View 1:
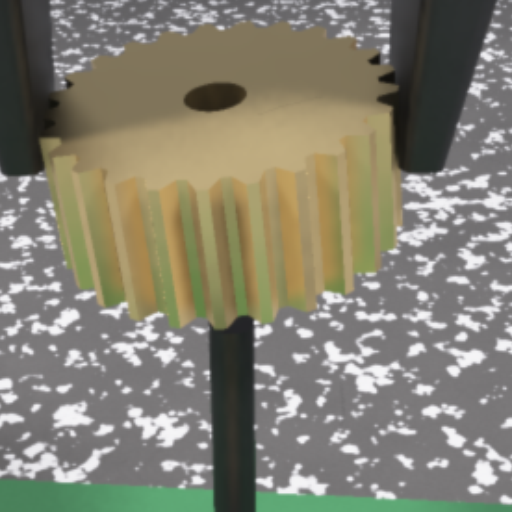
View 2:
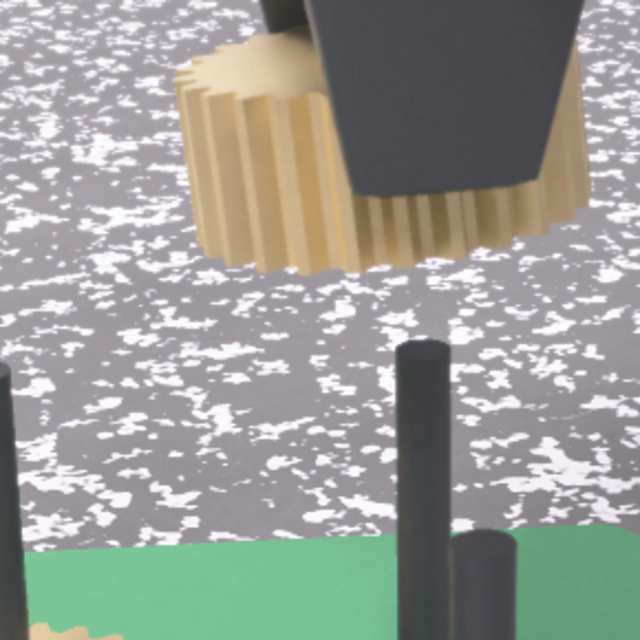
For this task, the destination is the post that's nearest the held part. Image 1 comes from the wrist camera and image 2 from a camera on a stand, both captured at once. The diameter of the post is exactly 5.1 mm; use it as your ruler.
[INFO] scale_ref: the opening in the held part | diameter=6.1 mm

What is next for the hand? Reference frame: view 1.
Tilt the held part's back end 5.0 degrees right and 5.3 degrees to the far side, pivoting on its leading end. Move the held part 2.7 mm to the far side. Then guide it straight on.
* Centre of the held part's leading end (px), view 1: (231, 227)
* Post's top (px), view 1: (231, 322)
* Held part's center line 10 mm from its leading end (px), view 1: (220, 141)
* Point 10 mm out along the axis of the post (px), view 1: (229, 241)
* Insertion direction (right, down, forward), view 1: [0.04, 0.85, 0.52]
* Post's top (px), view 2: (423, 349)
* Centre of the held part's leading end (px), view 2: (393, 215)
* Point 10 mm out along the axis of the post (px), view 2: (422, 244)
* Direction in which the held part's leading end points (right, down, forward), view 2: [0.14, 0.94, 0.31]
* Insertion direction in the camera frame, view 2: [0.04, 0.92, 0.39]
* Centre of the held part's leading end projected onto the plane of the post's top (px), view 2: (394, 352)
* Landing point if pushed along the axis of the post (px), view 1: (233, 334)
